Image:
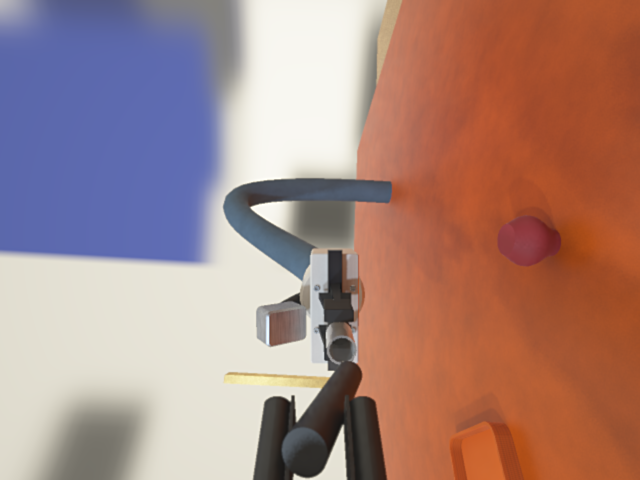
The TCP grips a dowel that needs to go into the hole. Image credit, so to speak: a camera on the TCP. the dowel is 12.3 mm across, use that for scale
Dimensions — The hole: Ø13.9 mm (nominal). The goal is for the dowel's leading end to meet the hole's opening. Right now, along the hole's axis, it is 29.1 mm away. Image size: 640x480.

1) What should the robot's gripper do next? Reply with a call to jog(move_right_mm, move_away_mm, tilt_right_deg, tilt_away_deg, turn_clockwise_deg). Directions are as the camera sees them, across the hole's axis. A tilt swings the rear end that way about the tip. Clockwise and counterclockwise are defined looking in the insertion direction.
jog(-1.5, -0.4, 12, 12, 0)
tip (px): (349, 374)
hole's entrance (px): (341, 350)
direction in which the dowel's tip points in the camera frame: [0.24, 0.10, 0.97]
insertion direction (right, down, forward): [0.00, -0.06, 1.00]
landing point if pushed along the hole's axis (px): (344, 350)
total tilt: 17°
